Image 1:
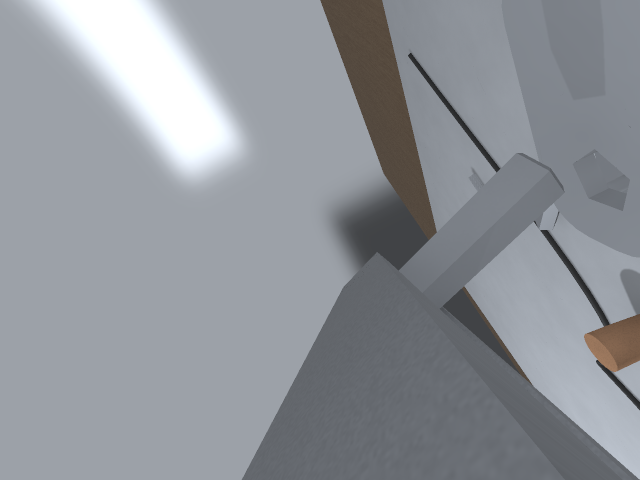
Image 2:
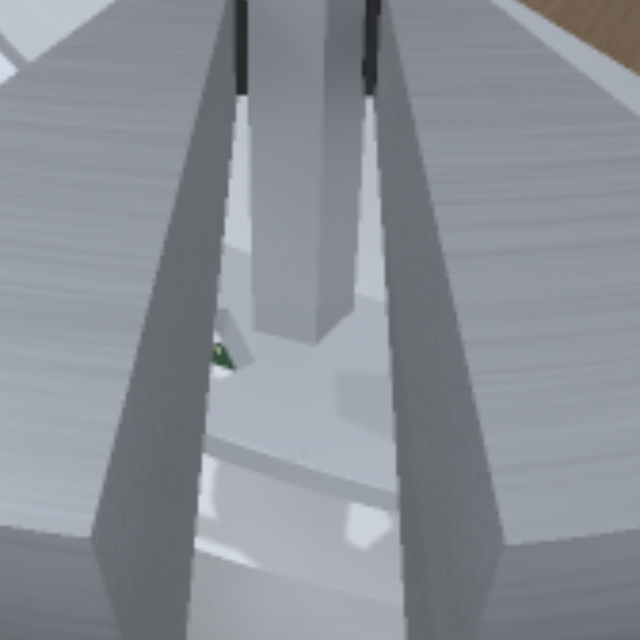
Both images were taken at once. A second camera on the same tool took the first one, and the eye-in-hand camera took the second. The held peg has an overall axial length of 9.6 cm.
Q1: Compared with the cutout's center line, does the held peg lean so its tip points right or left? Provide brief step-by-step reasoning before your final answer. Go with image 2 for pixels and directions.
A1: Tip at [299, 313]
50 mm back along its center line: [302, 62]
If it were straight, that would be at [437, 87]
The difference has a component of 129.8 px left
At about 7.41 px/mm, that's 129.8 / 7.41 = 17.5 mm
Its tail end leans asin(17.5 / 50) = 20° that way, so its tip points right
Final answer: Right
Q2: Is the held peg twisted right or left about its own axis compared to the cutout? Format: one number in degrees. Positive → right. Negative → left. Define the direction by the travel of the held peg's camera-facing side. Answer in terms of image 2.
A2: 7
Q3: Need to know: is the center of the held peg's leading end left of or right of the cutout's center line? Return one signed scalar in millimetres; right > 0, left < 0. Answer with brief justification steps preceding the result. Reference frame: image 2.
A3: Tip at [299, 313], cutout at [199, 340]
Gap along the axis ≈ 15.3 mm
Pushed straight in, it lands at [265, 364]
Its miss has a component of 68.7 px right
Scale that way ≈ 5.89 px/mm
Offset = 68.7 / 5.89 = 11.7 mm
Final answer: 11.7
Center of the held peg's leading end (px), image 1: [539, 170]
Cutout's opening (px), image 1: [600, 180]
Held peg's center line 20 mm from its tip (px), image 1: [485, 222]
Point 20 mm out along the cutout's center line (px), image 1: [533, 213]
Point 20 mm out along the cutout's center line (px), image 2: [239, 270]
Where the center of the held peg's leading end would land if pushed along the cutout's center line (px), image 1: [593, 143]
